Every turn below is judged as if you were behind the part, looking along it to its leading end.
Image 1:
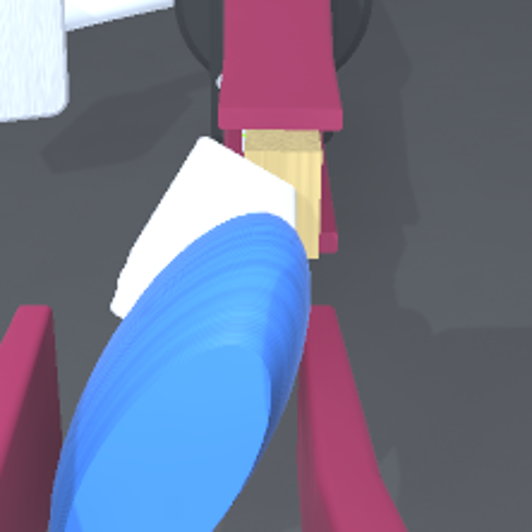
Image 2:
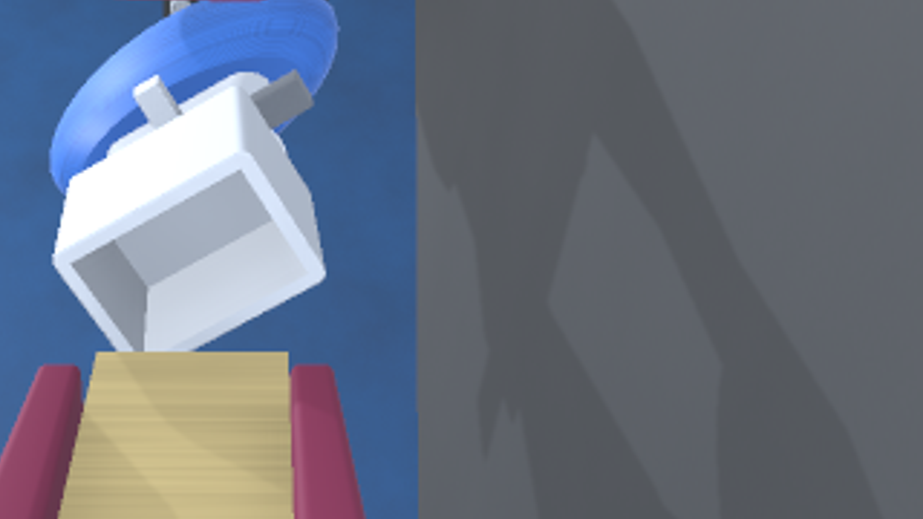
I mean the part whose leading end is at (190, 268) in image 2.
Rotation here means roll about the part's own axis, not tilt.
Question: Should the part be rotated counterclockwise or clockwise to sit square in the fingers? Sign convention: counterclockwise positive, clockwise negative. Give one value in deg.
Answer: 31
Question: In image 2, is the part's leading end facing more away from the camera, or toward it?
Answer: toward
